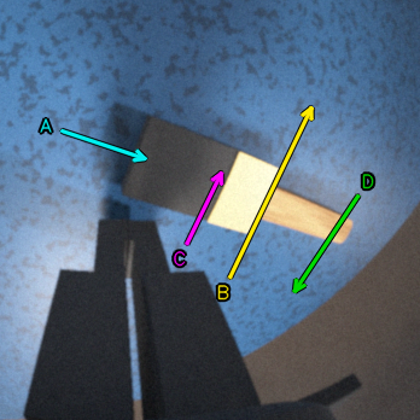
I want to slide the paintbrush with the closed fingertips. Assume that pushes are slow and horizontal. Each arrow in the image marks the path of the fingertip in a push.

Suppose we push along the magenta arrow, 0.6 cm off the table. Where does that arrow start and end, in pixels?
From (187, 243) to (221, 173)

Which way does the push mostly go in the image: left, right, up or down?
up

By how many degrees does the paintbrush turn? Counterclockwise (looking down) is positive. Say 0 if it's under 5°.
-24
